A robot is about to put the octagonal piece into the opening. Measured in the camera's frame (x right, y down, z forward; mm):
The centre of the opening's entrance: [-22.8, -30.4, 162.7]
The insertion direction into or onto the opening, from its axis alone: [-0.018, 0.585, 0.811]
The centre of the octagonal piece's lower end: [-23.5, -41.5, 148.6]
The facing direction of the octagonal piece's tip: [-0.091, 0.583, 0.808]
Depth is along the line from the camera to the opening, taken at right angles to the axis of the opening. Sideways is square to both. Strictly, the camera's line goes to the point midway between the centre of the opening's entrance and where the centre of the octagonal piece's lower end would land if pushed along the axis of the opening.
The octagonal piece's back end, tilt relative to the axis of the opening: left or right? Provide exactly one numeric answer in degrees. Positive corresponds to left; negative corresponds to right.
-4
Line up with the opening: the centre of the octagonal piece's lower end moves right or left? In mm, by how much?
right, 0.9 mm
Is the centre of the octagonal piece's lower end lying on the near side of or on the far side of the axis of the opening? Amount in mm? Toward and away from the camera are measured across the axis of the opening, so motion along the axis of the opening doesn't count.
far side, 1.0 mm
